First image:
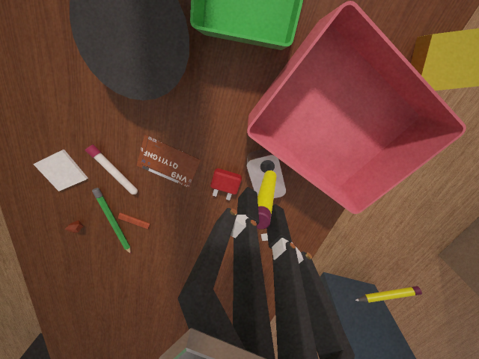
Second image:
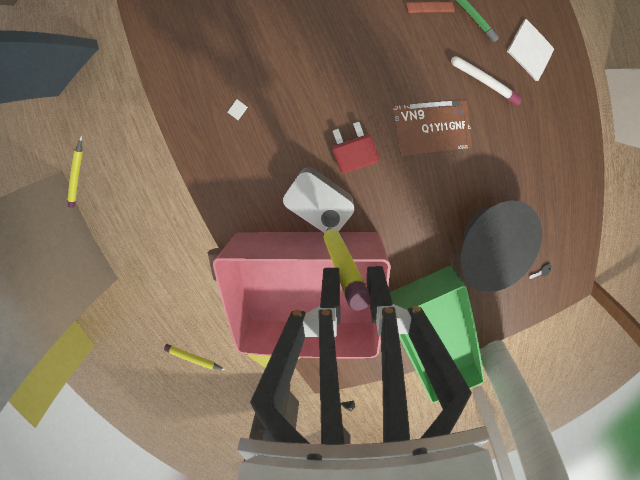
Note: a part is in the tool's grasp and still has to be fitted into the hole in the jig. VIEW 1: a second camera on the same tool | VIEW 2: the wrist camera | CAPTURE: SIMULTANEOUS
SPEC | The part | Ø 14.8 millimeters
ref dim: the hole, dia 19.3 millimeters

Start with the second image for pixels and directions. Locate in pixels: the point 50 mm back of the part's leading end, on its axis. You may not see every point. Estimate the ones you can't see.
[337, 250]
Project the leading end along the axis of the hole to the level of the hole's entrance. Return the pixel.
[328, 222]
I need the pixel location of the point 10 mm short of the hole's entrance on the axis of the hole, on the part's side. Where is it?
[330, 222]
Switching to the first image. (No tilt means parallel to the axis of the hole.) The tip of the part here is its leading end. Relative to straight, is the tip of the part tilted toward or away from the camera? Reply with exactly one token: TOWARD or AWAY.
AWAY
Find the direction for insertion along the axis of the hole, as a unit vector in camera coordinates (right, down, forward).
[0.05, -0.47, 0.88]
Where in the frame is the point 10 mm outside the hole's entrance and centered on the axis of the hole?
[267, 169]
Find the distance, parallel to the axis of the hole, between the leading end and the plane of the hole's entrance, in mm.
Can't tell exactly at this size: about 0 to 26 mm. A closer look would settle it.
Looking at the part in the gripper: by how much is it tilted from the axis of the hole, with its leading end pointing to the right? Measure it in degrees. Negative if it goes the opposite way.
7
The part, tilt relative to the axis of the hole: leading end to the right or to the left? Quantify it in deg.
right, 7 degrees
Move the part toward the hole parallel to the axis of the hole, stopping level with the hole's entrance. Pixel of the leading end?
[270, 165]
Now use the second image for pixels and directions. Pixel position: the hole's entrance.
[330, 218]
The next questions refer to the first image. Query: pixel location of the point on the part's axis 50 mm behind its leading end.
[268, 185]
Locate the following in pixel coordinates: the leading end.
[271, 170]
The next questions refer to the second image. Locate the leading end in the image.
[327, 227]
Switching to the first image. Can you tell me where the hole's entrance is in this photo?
[267, 166]
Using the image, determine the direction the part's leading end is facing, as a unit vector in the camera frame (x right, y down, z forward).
[0.21, -0.36, 0.91]
